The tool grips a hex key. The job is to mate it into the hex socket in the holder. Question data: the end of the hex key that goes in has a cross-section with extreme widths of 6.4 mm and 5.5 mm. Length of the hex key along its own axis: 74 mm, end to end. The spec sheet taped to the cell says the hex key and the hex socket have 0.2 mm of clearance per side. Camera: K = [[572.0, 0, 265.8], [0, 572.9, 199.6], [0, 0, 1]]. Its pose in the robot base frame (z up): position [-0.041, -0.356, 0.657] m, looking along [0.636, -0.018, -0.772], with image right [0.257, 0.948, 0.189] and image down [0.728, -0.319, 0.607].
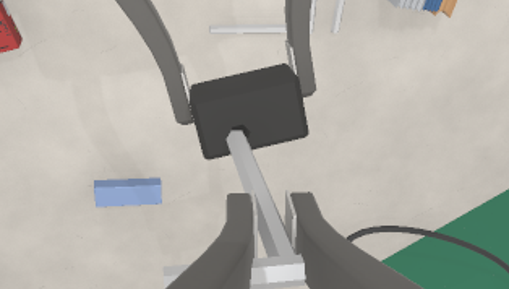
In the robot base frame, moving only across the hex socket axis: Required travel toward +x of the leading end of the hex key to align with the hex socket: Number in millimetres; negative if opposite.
0
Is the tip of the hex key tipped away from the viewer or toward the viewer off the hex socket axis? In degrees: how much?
Toward, 7 degrees
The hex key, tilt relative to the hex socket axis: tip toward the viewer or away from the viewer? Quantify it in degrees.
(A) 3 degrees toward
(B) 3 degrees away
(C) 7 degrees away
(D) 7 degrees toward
D
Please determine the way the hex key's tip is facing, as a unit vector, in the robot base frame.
[0.15, -0.05, -0.99]
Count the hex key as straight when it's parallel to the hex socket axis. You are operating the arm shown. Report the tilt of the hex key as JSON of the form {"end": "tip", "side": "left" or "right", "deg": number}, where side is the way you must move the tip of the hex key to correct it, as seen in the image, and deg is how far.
{"end": "tip", "side": "right", "deg": 4}
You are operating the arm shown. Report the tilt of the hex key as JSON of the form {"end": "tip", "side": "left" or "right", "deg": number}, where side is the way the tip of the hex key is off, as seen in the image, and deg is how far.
{"end": "tip", "side": "left", "deg": 4}
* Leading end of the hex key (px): (236, 138)
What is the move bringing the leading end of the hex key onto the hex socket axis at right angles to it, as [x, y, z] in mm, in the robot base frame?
[0.1, 1.4, 0.0]
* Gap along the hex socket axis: 3 mm
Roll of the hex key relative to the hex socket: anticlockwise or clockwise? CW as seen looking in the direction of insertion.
Clockwise
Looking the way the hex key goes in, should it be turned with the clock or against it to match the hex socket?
Against it
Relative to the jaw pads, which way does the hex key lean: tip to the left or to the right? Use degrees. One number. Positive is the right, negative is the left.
-8
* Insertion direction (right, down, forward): [-0.11, -0.38, 0.92]
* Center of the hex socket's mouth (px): (239, 134)
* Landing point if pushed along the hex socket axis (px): (235, 135)
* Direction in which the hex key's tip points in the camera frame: [-0.19, -0.47, 0.86]
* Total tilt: 8 degrees
